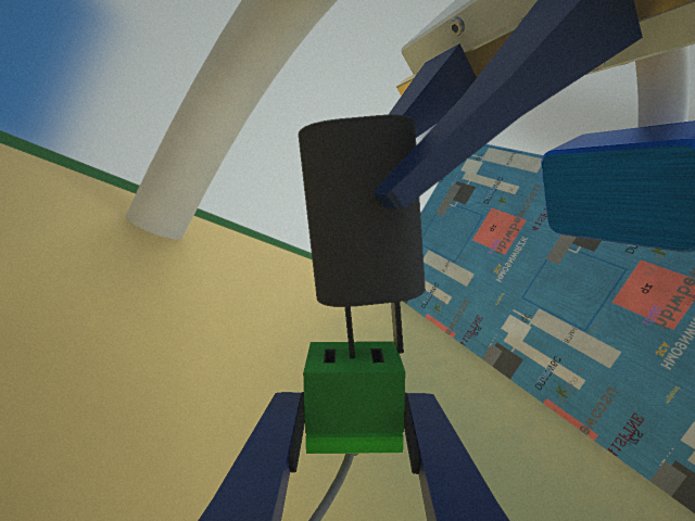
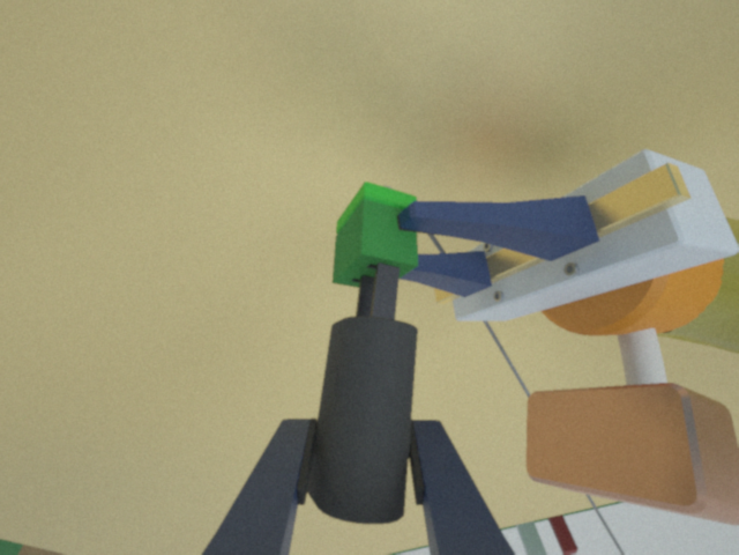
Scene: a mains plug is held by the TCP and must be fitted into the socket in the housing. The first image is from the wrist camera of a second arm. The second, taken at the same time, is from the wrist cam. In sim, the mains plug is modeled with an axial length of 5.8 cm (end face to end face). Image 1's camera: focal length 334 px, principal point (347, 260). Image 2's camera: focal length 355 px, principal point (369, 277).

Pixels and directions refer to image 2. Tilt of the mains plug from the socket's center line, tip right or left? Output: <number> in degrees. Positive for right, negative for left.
5
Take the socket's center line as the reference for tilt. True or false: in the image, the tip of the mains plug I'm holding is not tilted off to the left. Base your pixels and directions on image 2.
True
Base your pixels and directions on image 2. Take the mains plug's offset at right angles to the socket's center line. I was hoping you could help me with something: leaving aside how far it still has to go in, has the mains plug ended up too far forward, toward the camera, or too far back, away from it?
forward
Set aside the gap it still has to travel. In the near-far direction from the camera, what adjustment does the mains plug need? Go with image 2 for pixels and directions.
Move it farther from the camera.
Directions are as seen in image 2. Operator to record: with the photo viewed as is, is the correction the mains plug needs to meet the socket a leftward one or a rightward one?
Leftward
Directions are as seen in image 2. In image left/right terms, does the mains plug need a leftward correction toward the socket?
Yes
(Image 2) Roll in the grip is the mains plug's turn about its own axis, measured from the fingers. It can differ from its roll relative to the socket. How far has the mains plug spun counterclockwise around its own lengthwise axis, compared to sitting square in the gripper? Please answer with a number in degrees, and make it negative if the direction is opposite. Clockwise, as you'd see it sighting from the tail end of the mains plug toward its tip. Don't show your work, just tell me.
-20
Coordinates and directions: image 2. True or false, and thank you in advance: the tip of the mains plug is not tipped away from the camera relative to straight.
True
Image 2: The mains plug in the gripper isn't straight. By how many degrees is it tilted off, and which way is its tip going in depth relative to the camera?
3°, tip toward the camera
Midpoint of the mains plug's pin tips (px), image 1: (375, 351)
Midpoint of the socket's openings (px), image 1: (353, 355)
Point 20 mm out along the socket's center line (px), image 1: (353, 284)
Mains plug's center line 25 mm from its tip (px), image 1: (367, 260)
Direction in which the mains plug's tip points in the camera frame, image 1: [0.10, 0.98, 0.15]
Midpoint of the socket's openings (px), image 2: (371, 275)
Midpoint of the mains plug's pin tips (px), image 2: (379, 271)
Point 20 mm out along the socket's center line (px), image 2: (369, 341)
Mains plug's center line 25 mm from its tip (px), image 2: (369, 360)
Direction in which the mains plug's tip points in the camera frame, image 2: [0.11, -0.95, 0.30]
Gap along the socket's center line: 0.9 mm
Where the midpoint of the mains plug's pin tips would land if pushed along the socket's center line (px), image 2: (379, 268)
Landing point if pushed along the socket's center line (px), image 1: (375, 354)
